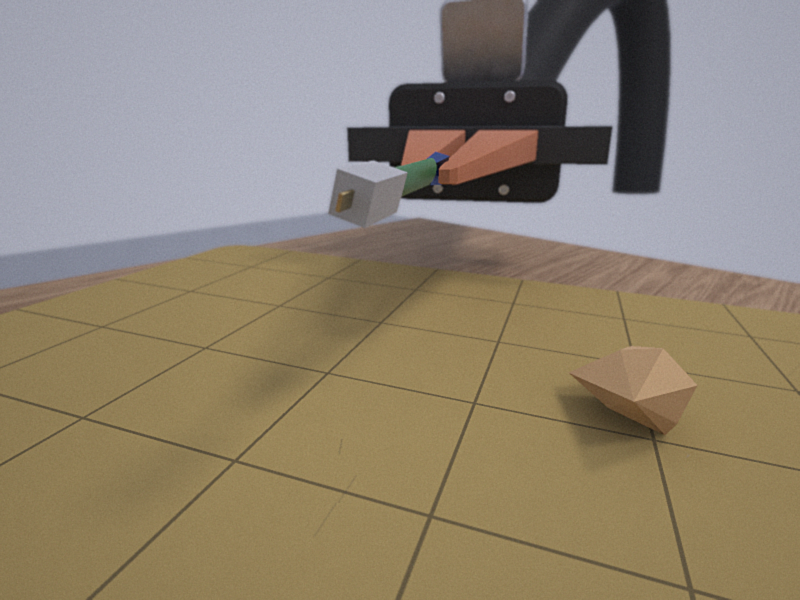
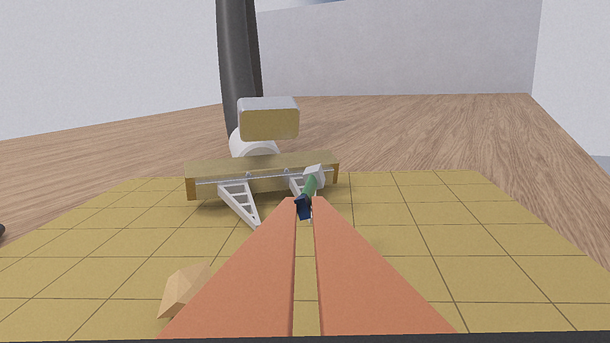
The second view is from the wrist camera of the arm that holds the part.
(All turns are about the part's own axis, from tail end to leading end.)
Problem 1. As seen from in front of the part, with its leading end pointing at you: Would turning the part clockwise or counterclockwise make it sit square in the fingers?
counterclockwise
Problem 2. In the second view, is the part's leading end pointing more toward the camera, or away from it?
away
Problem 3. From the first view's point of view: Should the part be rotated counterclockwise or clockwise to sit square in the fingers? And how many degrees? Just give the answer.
counterclockwise, 16.0 deg
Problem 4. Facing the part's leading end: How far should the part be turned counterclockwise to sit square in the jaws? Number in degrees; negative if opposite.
16.0
